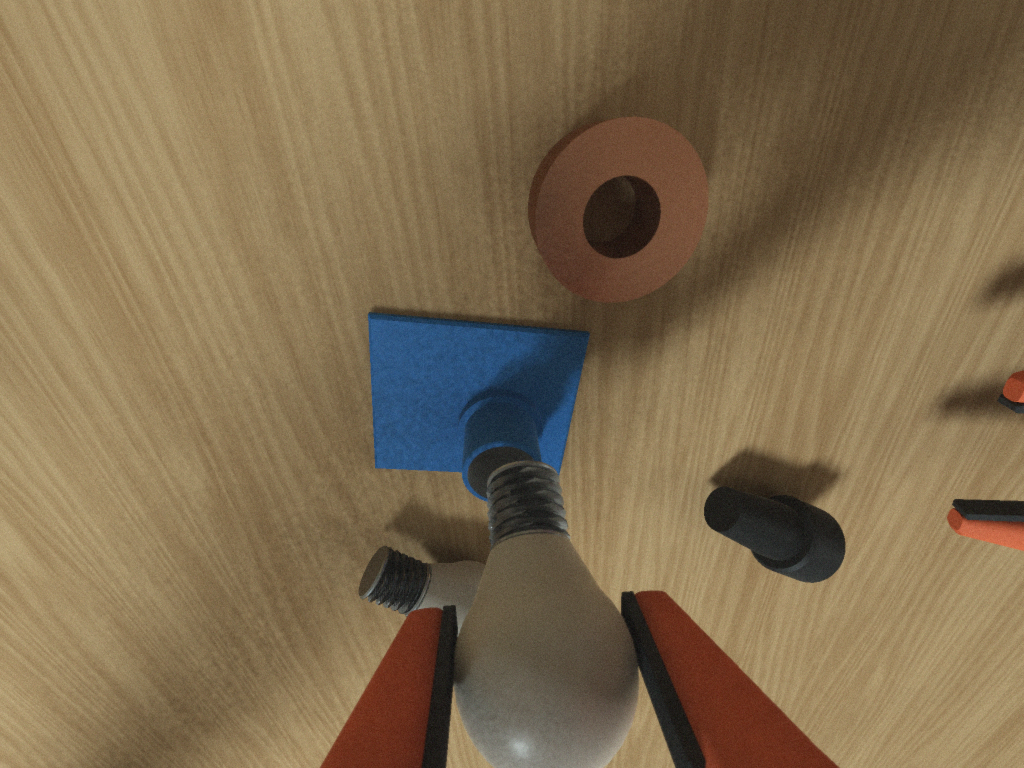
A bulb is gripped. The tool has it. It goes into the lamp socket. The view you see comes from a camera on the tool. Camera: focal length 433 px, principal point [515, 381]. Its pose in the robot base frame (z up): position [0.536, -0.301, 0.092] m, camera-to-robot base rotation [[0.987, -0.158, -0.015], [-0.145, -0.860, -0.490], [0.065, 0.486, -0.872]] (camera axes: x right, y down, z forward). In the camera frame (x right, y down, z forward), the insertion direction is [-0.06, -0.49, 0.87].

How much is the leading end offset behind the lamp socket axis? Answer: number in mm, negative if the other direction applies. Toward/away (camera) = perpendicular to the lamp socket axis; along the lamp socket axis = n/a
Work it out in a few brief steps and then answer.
Leading end at [522, 479], lamp socket at [502, 474]
Gap along the axis ≈ 9.0 mm
Pushed straight in, it lands at [519, 454]
Its miss has a component of 18.8 px toward the viewer
Scale that way ≈ 3.11 px/mm
Offset = 18.8 / 3.11 = 6.0 mm
=> -6.0
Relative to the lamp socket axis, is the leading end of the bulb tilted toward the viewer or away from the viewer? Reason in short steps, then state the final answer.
If it were straight, the bulb would be seen about 42° from end-on
It's seen about 59° from end-on
Its tail end leans 59 - 42 = 17° away from the viewer, so its leading end points toward the viewer
=> Toward
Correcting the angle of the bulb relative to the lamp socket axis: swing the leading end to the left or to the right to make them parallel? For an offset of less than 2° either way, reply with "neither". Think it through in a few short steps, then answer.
Leading end at [522, 479]
30 mm back along its center line: [539, 623]
If it were straight, that would be at [536, 601]
The difference has a component of 2.4 px to the right
At about 5.73 px/mm, that's 2.4 / 5.73 = 0.4 mm
Its tail end leans asin(0.4 / 30) = 1° that way, so its leading end points to the left
=> neither
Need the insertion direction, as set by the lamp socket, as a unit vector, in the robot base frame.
[0.00, 0.00, -1.00]
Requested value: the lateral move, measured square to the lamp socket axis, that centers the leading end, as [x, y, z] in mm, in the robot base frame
[-5.1, -5.6, 0.0]
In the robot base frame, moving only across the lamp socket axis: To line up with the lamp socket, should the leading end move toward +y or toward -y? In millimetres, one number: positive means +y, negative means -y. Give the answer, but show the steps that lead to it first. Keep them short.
Move to the right ≈ -4.6 mm, along [1.00, -0.08, 0.00]
Move away from the viewer ≈ 6.0 mm, along [-0.08, -1.00, 0.00]
y: -4.6 × -0.08 + 6.0 × -1.0 = -5.6 mm
=> -5.6
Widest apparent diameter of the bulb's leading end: 67 px
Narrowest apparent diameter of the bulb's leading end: 36 px
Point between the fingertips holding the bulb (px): [539, 609]
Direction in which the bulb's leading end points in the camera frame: [-0.09, -0.71, 0.70]
